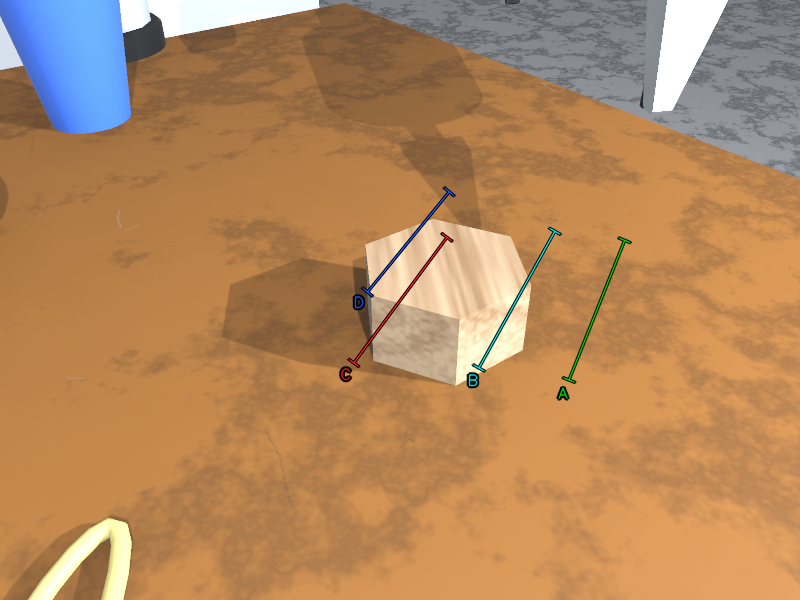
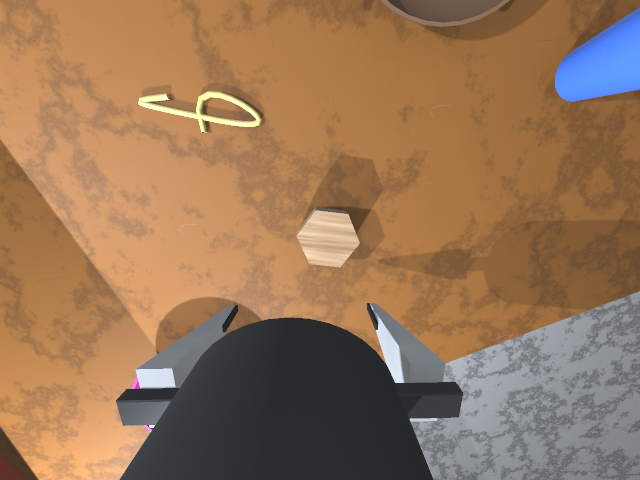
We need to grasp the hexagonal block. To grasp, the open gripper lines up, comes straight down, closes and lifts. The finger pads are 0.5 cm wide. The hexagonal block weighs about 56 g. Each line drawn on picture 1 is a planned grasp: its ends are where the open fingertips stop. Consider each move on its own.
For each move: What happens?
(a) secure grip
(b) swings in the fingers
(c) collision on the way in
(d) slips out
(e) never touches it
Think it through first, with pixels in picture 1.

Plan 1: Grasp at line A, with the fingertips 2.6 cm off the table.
Open fingertips: [568, 380] and [624, 240]
Way in: clear.
Between the pads: nothing. They close 2.2 cm to the side of it.
Answer: e

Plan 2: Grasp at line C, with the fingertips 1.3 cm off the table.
Open fingertips: [353, 362] and [446, 237]
Way in: clear.
The fingers overlap it by 1.8 cm from their tips.
Width at the pads: 5.8 cm
Once gripped, the pads press on it head-on.
Weight: about 56 g
Center of mass: [443, 297], 1.6 cm horizontally from the middle of where it's gripped
The pads can hold that.
Answer: a
